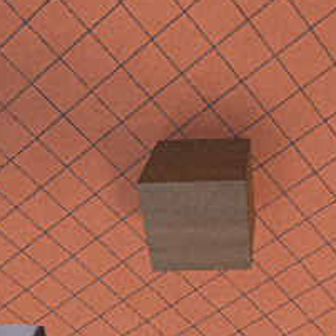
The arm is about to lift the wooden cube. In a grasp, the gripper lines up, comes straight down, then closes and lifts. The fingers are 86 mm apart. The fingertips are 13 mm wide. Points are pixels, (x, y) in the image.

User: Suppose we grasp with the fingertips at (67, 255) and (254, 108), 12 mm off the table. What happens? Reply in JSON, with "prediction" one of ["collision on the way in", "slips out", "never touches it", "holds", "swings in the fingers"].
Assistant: {"prediction": "slips out"}
